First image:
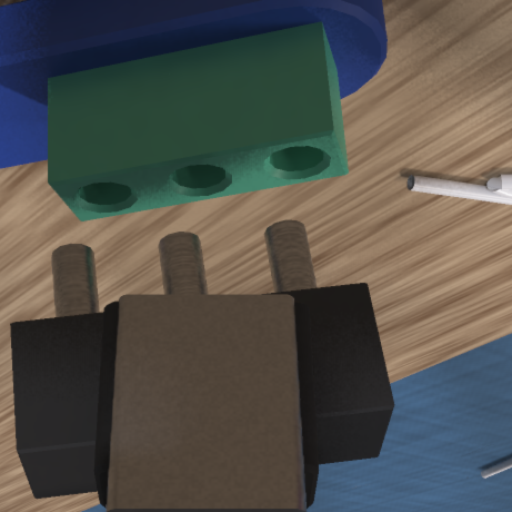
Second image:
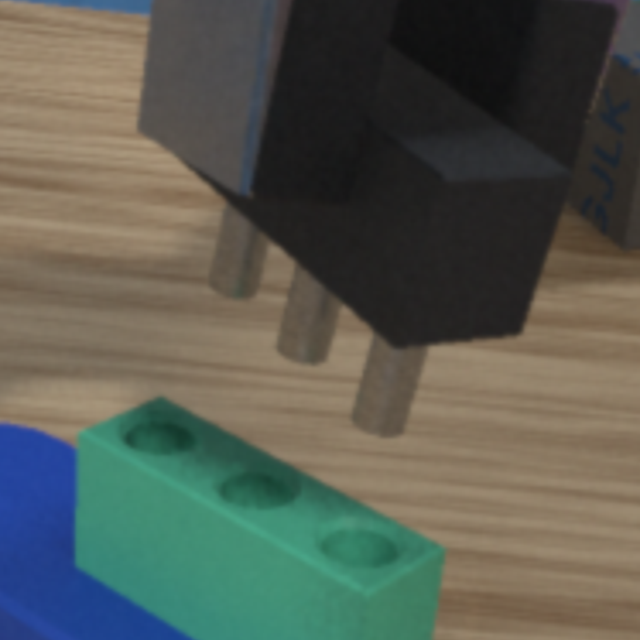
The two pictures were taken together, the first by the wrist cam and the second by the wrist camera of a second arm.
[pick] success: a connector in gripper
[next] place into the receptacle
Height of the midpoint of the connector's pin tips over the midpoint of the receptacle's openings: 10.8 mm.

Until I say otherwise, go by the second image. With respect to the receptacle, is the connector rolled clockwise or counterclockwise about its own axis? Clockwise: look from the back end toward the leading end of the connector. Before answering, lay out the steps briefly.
Across its leading end, its midline runs from (281, 354) to (321, 349)
Matched to the receptacle, that would run from (286, 357) to (317, 346)
So it's rolled about 16° clockwise
Answer: Clockwise
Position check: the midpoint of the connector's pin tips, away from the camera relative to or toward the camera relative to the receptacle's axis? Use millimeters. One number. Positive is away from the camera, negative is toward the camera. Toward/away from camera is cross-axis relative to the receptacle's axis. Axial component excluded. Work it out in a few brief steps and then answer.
The second image: leading end at (301, 351), receptacle at (256, 485)
The first image: leading end at (179, 243), receptacle at (199, 180)
Let g be the gap along the axis, d the offset away from the second image's camera, and s the offset to the right in the second image
s ≈ 2.9 mm
In the second image it looks 12.0 mm out along the axis: 0.85 g + 0.53 d - 0.01 s = 12.0
In the first image it looks 6.8 mm out along the axis: 0.88 g - 0.28 d - 0.38 s = 6.8
Solving: g = 10.7 mm, d = 5.5 mm
Answer: 5.5
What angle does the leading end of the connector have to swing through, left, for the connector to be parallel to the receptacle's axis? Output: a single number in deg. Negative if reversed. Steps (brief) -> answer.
Leading end at (301, 351)
10 mm back along its center line: (328, 250)
If it were straight, that would be at (311, 247)
The difference has a component of 16.2 px right
At about 11.73 px/mm, that's 16.2 / 11.73 = 1.4 mm
Its back end leans asin(1.4 / 10) = 8° that way, so its leading end points left
Answer: -8
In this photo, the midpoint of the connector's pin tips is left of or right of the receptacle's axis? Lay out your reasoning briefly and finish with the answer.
Leading end at (301, 351), receptacle at (256, 485)
Gap along the axis ≈ 10.8 mm
Pushed straight in, it lands at (291, 456)
Its miss has a component of 32.4 px right
Scale that way ≈ 11.11 px/mm
Offset = 32.4 / 11.11 = 2.9 mm
Answer: Right
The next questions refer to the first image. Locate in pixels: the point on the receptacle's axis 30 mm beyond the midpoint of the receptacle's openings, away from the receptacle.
(213, 420)
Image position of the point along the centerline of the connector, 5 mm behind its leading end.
(184, 281)
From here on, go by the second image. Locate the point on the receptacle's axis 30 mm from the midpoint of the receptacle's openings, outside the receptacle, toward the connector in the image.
(283, 167)
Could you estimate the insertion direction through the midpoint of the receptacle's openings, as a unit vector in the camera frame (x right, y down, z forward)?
[-0.09, 0.83, 0.55]
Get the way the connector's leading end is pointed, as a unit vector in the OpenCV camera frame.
[-0.23, 0.82, 0.53]
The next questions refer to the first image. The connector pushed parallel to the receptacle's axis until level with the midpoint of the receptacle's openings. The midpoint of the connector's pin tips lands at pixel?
(175, 159)
